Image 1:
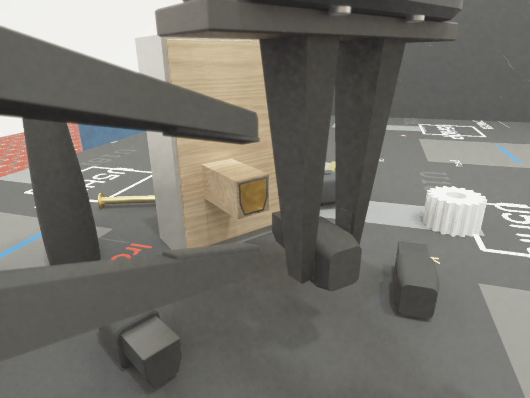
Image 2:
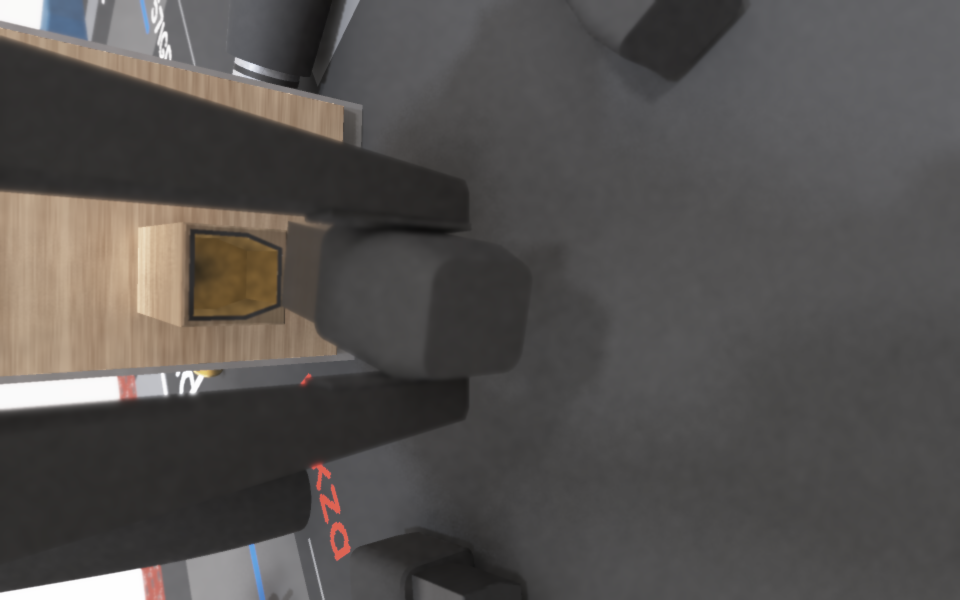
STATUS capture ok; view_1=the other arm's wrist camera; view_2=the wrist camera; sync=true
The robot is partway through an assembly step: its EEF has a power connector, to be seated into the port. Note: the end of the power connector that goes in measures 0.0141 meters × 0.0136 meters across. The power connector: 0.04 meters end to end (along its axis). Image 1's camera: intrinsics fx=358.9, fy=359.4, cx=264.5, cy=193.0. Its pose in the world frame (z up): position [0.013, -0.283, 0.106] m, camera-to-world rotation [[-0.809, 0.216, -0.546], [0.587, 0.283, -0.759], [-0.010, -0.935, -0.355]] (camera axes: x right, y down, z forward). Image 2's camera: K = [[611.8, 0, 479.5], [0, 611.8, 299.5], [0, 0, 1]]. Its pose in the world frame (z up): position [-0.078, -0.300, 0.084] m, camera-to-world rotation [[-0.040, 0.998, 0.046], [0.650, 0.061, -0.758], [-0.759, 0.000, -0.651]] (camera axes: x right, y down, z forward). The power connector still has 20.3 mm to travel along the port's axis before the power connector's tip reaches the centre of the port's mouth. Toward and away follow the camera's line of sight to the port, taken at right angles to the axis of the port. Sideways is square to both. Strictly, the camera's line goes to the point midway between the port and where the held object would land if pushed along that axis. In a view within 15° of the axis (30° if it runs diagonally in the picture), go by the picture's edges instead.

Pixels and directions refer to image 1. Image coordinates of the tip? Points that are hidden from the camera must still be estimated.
(285, 224)

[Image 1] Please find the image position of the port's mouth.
(253, 196)

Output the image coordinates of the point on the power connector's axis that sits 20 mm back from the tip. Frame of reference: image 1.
(311, 243)

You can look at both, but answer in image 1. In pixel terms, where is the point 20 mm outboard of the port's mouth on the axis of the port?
(280, 210)

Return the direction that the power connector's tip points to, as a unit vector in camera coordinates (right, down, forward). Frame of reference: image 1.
[-0.47, -0.31, 0.83]

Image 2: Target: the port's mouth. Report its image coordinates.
(237, 276)

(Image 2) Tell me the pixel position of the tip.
(325, 265)

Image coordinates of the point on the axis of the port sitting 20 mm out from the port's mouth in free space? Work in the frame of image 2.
(281, 280)

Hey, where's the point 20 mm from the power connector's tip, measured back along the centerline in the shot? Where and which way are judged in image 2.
(389, 287)

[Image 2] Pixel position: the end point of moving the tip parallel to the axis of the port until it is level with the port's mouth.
(276, 263)

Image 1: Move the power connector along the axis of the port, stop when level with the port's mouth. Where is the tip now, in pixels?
(258, 209)

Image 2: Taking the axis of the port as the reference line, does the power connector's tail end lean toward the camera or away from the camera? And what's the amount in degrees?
0°

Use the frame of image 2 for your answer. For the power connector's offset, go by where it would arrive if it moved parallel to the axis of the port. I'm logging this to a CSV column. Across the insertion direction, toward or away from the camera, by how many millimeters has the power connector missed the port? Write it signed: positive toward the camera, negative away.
-7.2

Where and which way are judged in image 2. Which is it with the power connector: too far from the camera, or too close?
Too far from the camera, 7.2 mm.

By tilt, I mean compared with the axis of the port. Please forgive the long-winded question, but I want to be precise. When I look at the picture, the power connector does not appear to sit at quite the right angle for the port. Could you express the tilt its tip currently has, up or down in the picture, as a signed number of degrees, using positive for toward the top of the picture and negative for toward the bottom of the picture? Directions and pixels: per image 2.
+8°

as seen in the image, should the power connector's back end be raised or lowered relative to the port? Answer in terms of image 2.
it should be raised.

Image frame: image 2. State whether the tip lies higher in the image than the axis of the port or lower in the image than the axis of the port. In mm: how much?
2.9 mm higher

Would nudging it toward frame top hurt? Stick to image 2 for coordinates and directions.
Yes

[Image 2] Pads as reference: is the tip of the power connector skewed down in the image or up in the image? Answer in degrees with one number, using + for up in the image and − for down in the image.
11

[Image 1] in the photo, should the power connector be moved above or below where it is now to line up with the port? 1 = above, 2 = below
1
